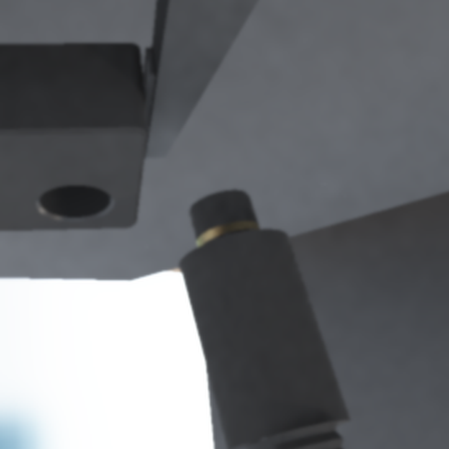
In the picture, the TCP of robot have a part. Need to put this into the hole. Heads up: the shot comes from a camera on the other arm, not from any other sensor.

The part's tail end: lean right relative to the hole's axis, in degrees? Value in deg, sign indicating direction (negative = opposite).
+9

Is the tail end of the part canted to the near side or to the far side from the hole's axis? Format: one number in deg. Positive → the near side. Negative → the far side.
-5

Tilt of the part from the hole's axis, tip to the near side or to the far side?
near side
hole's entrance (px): [75, 204]
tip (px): [218, 203]
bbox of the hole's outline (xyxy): [39, 186, 110, 220]
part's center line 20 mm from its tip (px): [251, 313]
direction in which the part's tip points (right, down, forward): [-0.21, -0.88, 0.43]
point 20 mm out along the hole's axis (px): [76, 313]
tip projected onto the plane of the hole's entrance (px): [218, 197]
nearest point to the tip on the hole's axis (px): [75, 209]
